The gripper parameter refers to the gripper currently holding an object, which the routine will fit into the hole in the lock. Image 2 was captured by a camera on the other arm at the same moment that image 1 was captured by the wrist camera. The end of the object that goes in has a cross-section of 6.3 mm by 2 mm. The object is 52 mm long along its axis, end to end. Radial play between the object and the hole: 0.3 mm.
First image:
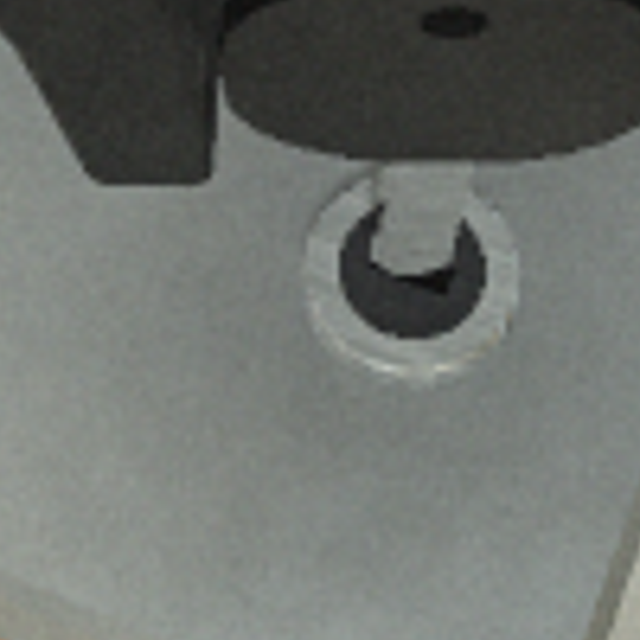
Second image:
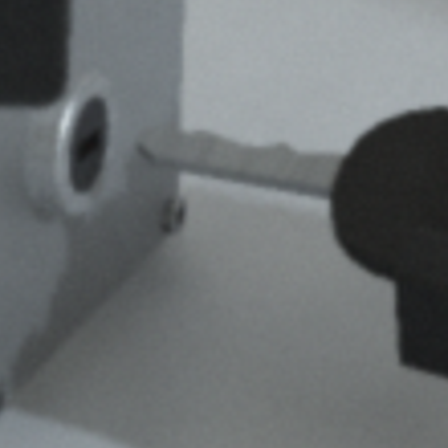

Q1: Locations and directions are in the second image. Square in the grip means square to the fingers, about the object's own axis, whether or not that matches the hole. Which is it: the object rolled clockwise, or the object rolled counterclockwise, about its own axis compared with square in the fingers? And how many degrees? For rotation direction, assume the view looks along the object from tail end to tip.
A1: 0°
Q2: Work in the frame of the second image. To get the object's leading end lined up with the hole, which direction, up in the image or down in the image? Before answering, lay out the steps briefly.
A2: Tip at x=139, y=139, hole at x=88, y=145
Gap along the axis ≈ 6.6 mm
Pushed straight in, it lands at x=89, y=130
Its miss has a component of 14.1 px up in the image
Scale that way ≈ 8.22 px/mm
Offset = 14.1 / 8.22 = 1.7 mm
Answer: down
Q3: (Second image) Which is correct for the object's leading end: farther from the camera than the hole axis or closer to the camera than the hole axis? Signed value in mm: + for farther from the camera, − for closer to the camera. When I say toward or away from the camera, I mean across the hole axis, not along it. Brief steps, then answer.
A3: The second image: tip at x=139, y=139, hole at x=88, y=145
The first image: tip at x=407, y=262, hole at x=412, y=268
Let g be the gap along the axis, d the offset away from the second image's camera, and s the offset downward in the second image
s ≈ -1.7 mm
In the second image it looks 5.9 mm out along the axis: 0.93 g + 0.36 d = 5.9
In the first image it looks -0.5 mm across the axis (right is positive): -0.81 d + 0.58 s = -0.5
Solving: g = 6.6 mm, d = -0.6 mm
Answer: -0.6
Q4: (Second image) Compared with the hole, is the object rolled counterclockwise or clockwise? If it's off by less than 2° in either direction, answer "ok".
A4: counterclockwise
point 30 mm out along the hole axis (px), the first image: x=438, y=130
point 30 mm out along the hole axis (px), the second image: x=324, y=188
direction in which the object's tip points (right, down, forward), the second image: [-0.90, -0.16, 0.39]
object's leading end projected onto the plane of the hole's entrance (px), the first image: x=402, y=287
